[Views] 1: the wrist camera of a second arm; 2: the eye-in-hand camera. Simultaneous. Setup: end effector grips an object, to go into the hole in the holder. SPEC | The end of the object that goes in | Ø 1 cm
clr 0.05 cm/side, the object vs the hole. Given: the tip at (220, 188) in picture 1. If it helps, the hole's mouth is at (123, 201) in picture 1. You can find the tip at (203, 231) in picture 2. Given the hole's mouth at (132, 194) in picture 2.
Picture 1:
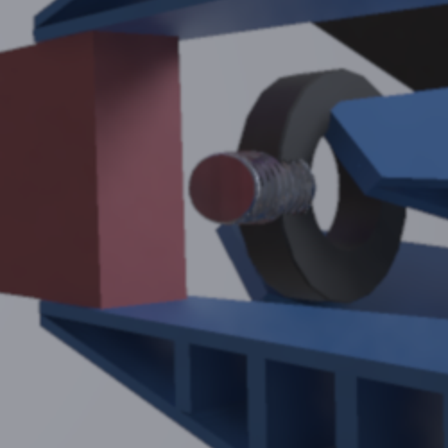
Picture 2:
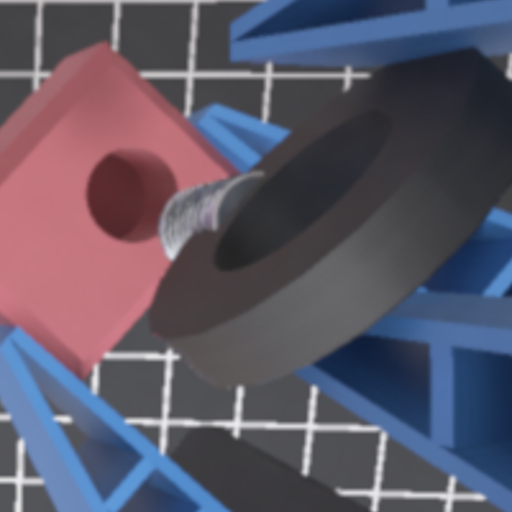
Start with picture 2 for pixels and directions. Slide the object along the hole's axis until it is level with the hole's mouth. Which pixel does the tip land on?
(154, 232)

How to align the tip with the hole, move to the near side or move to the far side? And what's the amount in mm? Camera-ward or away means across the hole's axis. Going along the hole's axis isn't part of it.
2 mm to the near side

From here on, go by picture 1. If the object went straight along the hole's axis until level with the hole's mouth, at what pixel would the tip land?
(153, 191)

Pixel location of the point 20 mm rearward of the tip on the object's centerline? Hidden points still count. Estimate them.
(306, 186)

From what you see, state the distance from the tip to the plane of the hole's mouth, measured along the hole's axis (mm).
12

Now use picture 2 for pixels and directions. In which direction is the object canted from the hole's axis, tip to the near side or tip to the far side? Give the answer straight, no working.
Far side

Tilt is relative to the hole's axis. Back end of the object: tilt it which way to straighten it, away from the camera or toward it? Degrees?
Away from the camera, 2°

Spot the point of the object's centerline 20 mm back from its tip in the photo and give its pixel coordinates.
(297, 218)

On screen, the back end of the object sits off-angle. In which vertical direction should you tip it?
Down

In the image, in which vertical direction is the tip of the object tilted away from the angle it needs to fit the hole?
Down

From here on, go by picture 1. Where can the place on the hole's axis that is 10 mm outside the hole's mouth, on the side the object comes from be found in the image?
(176, 198)

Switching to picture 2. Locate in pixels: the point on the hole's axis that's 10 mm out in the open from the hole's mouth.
(169, 191)

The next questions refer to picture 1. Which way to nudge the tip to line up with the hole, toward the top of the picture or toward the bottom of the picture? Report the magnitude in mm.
1 mm down

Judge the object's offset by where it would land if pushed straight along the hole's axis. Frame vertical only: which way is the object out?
Toward the top
